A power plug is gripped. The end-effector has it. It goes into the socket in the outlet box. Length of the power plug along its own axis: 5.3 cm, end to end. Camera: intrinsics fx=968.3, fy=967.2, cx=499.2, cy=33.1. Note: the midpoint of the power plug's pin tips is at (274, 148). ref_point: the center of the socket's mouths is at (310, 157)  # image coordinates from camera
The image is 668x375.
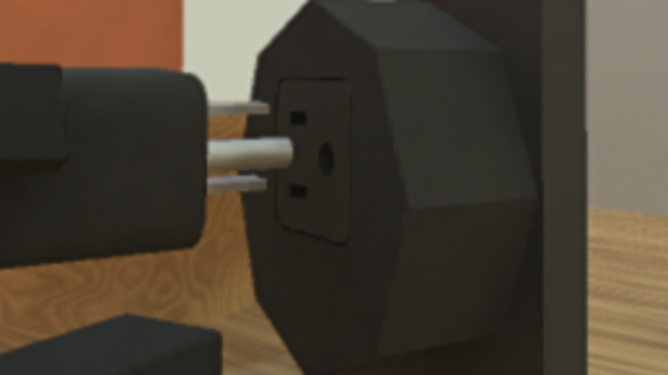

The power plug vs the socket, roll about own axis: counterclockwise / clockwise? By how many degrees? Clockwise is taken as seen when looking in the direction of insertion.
Clockwise, 3°
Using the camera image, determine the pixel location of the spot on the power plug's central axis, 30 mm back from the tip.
(82, 157)
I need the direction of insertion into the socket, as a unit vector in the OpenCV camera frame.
[0.81, 0.02, 0.59]
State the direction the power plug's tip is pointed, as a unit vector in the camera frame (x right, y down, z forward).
[0.81, 0.02, 0.59]
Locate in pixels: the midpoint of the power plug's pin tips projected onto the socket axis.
(274, 159)
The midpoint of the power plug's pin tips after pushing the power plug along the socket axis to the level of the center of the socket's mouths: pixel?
(311, 146)
